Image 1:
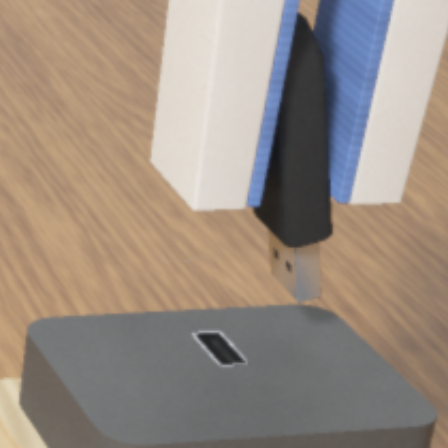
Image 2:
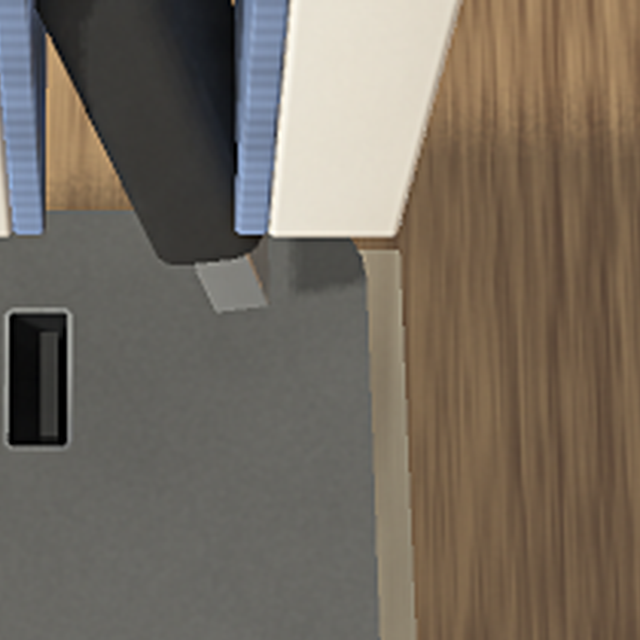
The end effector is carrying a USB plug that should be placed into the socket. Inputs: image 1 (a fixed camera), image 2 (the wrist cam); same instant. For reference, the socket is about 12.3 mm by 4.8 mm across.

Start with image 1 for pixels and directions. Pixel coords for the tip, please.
(296, 285)
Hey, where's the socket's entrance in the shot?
(219, 348)
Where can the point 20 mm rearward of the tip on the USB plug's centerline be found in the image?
(290, 183)
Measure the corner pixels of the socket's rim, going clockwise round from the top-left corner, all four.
(193, 333), (219, 332), (247, 363), (221, 365)
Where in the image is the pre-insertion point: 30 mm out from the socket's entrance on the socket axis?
(247, 185)
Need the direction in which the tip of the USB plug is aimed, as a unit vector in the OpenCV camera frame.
[0.19, 0.81, 0.55]
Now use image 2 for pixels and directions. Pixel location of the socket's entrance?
(38, 378)
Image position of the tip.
(241, 244)
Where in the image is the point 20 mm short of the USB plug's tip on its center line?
(185, 111)
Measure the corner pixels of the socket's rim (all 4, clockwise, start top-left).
(9, 312), (67, 312), (67, 446), (8, 446)
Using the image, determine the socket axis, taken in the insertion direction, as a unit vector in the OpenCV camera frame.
[0.00, 0.31, 0.95]
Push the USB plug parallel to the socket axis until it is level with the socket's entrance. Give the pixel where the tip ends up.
(238, 290)
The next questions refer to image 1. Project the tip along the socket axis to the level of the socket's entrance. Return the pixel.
(289, 323)
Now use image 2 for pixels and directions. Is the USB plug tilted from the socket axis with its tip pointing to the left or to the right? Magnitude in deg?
right, 14°
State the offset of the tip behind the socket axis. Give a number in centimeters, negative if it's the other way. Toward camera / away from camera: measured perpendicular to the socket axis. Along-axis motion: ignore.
+0.8
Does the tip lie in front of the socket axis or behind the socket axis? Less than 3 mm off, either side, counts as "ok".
behind
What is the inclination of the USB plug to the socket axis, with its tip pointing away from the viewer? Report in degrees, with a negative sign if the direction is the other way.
+1
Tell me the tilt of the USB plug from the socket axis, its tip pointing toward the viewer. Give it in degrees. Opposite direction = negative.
-1
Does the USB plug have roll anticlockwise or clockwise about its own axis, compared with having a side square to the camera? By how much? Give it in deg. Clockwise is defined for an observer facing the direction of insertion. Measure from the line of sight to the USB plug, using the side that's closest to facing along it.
clockwise, 20°
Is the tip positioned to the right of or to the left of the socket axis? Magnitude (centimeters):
right, 1.7 cm
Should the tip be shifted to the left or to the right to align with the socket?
left
